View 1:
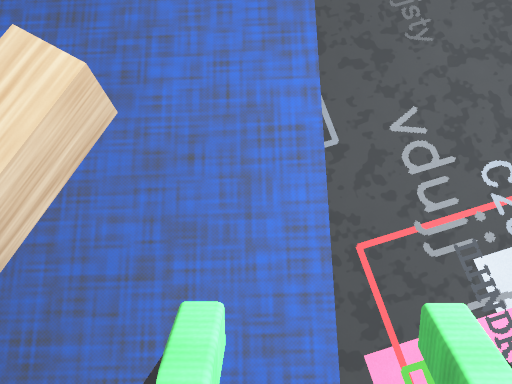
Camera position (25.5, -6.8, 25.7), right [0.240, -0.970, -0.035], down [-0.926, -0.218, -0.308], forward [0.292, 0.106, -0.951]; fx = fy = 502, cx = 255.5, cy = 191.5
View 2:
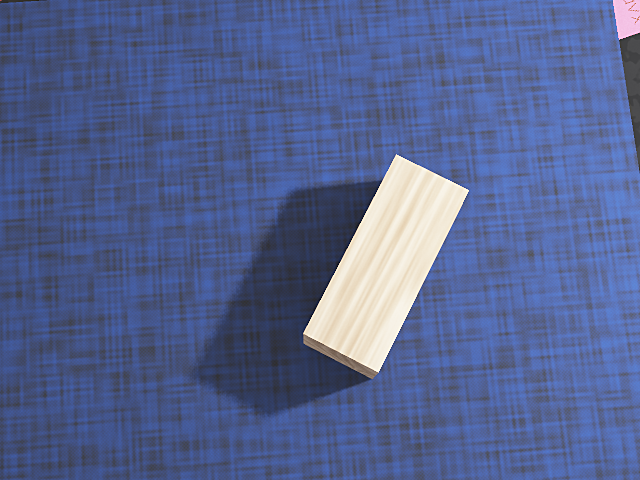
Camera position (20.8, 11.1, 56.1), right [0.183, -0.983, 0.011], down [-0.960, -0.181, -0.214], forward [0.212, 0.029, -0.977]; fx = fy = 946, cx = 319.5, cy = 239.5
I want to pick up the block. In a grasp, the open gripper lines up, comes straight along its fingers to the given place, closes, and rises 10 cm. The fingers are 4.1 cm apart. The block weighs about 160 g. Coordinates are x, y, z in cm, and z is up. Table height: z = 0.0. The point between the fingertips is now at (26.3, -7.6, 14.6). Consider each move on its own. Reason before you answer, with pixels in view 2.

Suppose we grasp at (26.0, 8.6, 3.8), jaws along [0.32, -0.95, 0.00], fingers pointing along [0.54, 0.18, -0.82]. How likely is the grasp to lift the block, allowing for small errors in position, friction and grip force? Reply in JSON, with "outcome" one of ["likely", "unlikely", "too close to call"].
Open fingertips: (334, 365) and (407, 355)
Their height above the table: 3.8 cm
Way in: clear.
The fingers overlap it by 1.4 cm from their tips.
They meet a corner or a slope.
That's too steep for friction to hold.
Answer: {"outcome": "unlikely"}

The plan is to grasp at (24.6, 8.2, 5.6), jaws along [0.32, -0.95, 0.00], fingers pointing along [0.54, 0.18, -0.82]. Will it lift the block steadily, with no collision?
Open fingertips: (338, 390) and (415, 379)
Their height above the table: 5.6 cm
Way in: clear.
Between the pads: nothing. They close 0.9 cm short of it.
Answer: No
